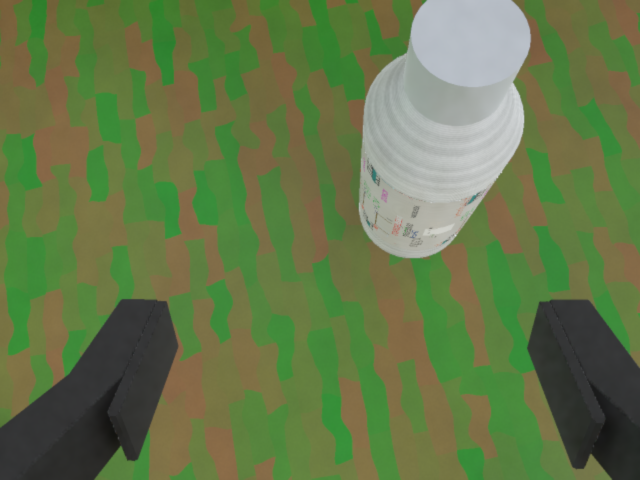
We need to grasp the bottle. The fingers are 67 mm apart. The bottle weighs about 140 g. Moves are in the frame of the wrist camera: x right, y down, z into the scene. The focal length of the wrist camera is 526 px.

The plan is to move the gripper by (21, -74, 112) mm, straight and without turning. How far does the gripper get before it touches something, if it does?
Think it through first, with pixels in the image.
Path of the gripper's tip: (349, 323) to (385, 95)
Height above the table: 136 mm to 47 mm
After 69 mm, a finger hits the bottle at (494, 148).
Answer: About 69 mm

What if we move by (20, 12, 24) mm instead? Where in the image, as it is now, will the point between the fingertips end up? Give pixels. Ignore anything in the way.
(428, 358)

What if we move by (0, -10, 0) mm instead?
(349, 272)

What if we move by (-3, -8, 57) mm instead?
(329, 265)

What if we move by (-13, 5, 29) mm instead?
(289, 325)

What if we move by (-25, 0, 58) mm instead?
(253, 292)

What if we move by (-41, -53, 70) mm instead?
(210, 124)

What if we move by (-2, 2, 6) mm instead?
(337, 330)

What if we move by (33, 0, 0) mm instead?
(524, 323)
